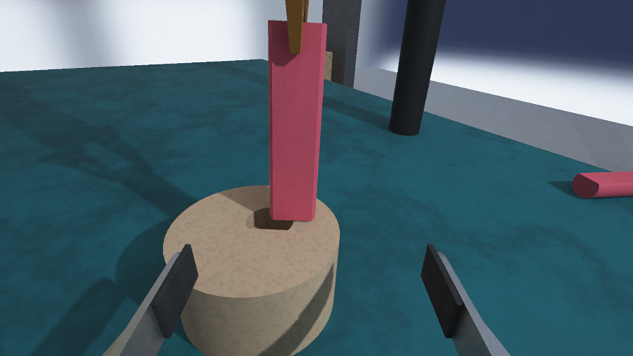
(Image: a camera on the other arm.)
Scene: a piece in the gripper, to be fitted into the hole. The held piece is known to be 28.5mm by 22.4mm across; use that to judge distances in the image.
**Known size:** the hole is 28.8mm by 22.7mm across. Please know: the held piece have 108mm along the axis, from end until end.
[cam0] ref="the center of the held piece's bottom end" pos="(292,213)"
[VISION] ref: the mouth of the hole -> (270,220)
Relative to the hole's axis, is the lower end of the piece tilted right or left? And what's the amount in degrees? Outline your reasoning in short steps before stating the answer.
Lower end at (292,213)
50 mm back along its center line: (294,137)
If it were straight, that would be at (292,139)
The difference has a component of 2.2 px right
At about 1.8 px/mm, that's 2.2 / 1.8 = 1.2 mm
Its rear end leans asin(1.2 / 50) = 1° that way, so its lower end points left
So: Left, 1°
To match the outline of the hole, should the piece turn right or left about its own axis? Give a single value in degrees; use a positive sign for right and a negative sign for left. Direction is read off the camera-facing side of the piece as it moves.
-3
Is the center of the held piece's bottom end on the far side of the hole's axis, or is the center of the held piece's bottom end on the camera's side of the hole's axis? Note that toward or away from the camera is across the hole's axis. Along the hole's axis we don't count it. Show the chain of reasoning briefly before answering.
Lower end at (292,213), hole at (270,220)
Gap along the axis ≈ 1.1 mm
Pushed straight in, it lands at (292,214)
Its miss has a component of 5.2 px away from the camera
Scale that way ≈ 0.96 px/mm
Offset = 5.2 / 0.96 = 5.4 mm
So: Far side
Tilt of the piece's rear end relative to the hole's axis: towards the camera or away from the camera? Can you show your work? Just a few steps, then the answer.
If it were straight, the piece would be seen about 54° from end-on
It's seen about 58° from end-on
Its rear end leans 58 - 54 = 4° away from the camera, so its lower end points towards the camera
So: Away
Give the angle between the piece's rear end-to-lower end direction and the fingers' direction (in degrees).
4°
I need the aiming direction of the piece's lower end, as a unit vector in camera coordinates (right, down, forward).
[-0.05, 0.90, 0.42]
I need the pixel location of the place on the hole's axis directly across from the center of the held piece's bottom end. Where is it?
(269,219)
